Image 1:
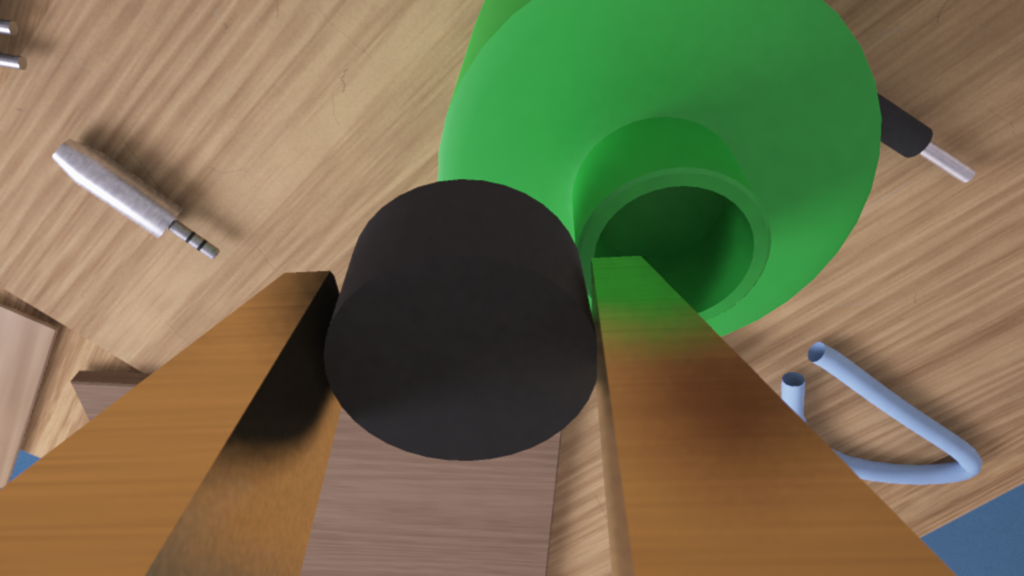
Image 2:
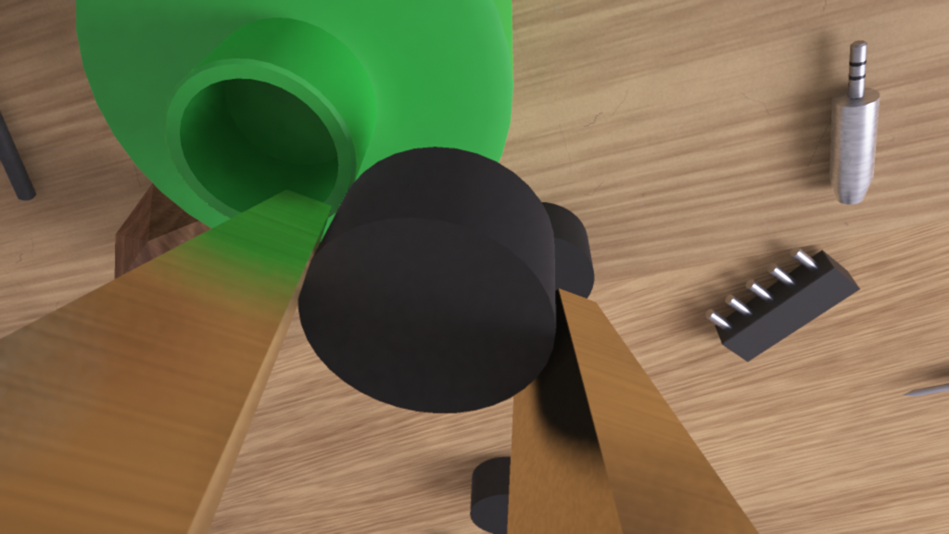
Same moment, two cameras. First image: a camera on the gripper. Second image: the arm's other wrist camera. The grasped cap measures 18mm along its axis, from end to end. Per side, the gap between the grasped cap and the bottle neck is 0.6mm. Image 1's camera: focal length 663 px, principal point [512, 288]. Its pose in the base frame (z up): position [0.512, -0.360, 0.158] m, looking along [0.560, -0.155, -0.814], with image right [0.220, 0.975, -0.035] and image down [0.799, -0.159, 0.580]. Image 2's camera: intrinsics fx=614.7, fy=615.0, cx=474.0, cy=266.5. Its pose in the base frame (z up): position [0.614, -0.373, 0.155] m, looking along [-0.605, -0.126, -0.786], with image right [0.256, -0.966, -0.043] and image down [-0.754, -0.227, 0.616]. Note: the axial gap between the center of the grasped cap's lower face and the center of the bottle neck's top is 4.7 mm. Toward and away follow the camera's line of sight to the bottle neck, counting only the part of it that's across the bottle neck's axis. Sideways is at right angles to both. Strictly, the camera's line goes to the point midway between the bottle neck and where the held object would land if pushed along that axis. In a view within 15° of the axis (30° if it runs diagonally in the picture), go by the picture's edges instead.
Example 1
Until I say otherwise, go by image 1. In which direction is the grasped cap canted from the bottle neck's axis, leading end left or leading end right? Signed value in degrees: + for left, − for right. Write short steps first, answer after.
Leading end at [467, 282]
10 mm back along its center line: [465, 328]
If it were straight, that would be at [460, 328]
The difference has a component of 4.9 px right
At about 7.86 px/mm, that's 4.9 / 7.86 = 0.6 mm
Its back end leans asin(0.6 / 10) = 3° that way, so its leading end points left
Final answer: +3
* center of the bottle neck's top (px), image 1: [673, 257]
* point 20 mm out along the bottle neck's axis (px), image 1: [700, 350]
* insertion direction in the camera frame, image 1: [0.04, -0.58, 0.81]
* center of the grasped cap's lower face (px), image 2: [445, 245]
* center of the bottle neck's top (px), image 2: [260, 154]
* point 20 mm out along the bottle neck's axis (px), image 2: [205, 236]
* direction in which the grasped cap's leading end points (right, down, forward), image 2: [0.10, -0.59, 0.80]
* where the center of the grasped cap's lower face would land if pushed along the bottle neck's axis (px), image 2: [447, 227]
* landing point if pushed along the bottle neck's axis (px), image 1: [470, 263]
